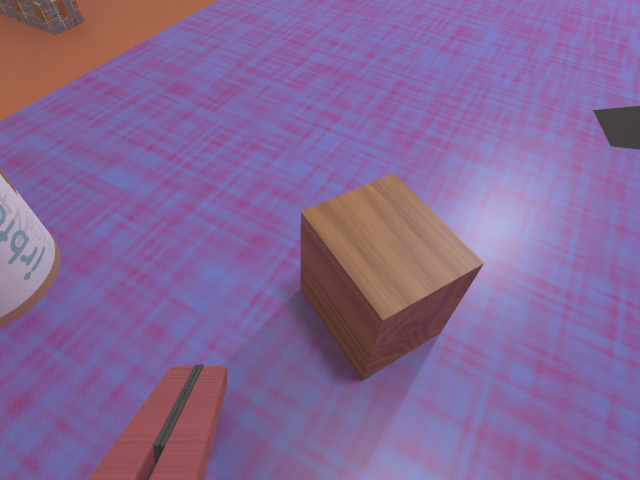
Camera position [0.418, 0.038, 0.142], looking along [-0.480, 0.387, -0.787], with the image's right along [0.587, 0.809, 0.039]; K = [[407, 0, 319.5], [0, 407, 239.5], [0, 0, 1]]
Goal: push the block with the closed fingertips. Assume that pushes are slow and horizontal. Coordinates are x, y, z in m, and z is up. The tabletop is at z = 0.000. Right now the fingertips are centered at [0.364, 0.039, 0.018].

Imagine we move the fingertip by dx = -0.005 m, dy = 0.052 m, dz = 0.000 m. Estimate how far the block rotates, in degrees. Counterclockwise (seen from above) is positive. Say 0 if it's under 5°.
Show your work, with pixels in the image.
The push goes from [199, 373] to [327, 278].
In the image, it goes mostly right.
The center of mass is at [377, 277]. Projected to the push's height, it's at [375, 285].
The push's line passes above the center of mass.
Pushing right, above the center of mass, turns it clockwise.
Answer: -15

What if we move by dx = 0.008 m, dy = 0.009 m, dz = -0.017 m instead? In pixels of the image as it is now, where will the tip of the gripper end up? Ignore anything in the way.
[245, 396]

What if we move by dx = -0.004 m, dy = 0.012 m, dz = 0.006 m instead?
[225, 333]

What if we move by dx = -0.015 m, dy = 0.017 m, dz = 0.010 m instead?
[220, 292]
